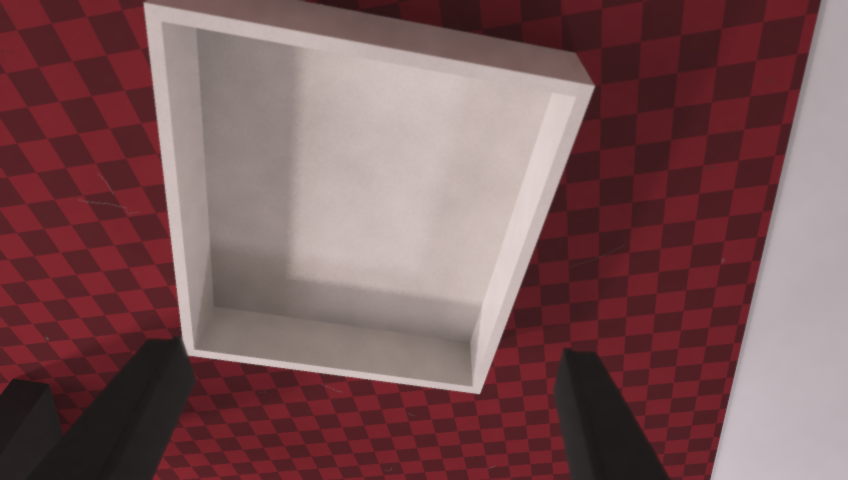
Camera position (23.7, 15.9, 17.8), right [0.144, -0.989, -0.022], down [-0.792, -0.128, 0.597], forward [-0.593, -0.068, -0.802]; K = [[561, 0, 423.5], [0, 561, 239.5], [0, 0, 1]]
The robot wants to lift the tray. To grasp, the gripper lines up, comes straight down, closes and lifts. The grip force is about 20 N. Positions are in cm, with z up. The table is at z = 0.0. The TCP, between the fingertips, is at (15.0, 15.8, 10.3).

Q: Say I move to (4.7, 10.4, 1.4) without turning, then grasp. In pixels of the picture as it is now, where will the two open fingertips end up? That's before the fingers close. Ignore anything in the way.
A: (410, 372) and (575, 377)

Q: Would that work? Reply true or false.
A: false
